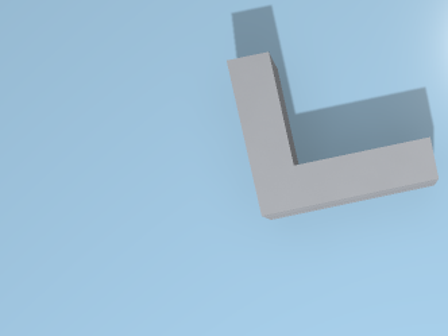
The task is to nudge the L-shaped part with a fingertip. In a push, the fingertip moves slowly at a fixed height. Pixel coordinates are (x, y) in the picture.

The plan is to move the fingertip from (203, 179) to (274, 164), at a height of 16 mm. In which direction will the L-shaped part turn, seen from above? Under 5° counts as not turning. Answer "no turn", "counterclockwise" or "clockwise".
no turn
